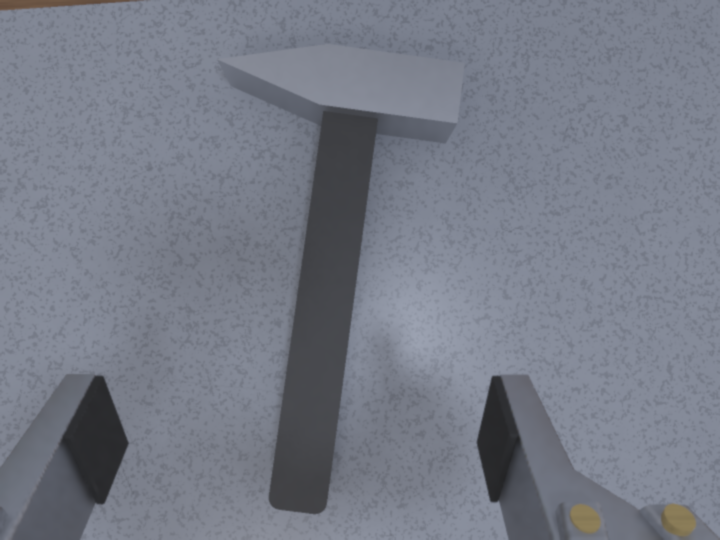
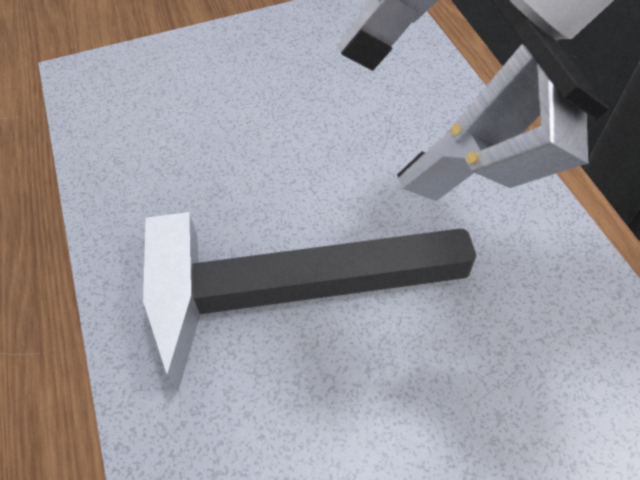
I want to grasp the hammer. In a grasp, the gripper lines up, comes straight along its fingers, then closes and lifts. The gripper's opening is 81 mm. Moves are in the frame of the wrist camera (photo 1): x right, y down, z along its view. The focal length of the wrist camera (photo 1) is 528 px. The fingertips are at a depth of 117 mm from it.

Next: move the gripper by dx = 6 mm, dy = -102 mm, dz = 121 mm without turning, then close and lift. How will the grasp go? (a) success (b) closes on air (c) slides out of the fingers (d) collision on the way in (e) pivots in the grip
d

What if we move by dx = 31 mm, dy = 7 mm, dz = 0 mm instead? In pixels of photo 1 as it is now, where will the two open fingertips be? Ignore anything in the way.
(259, 442) and (622, 442)

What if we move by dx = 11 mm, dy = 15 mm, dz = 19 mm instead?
(193, 447) and (506, 446)

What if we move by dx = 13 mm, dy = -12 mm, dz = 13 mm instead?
(194, 347) and (523, 347)
